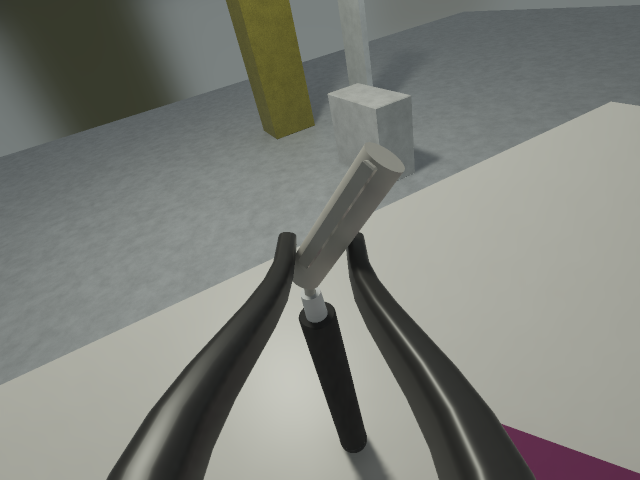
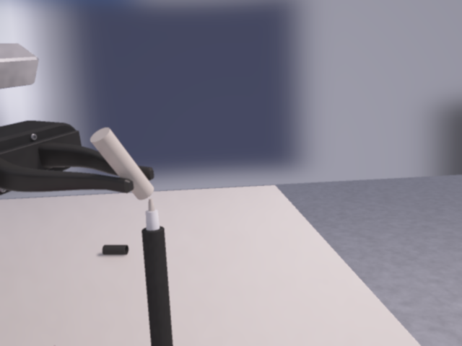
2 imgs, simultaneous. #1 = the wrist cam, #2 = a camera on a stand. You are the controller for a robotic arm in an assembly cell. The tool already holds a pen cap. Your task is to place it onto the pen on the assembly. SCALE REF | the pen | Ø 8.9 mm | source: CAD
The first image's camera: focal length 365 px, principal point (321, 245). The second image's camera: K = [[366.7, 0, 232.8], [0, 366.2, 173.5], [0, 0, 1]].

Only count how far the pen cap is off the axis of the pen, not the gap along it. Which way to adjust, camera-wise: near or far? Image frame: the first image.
Far.
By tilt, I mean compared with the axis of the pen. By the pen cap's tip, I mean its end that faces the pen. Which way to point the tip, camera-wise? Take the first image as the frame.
Toward the camera.
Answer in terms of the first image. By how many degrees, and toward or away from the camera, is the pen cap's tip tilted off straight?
15 degrees, away from the camera.
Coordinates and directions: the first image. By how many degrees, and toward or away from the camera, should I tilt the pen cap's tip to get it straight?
15 degrees, toward the camera.
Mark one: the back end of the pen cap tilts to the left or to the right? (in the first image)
right
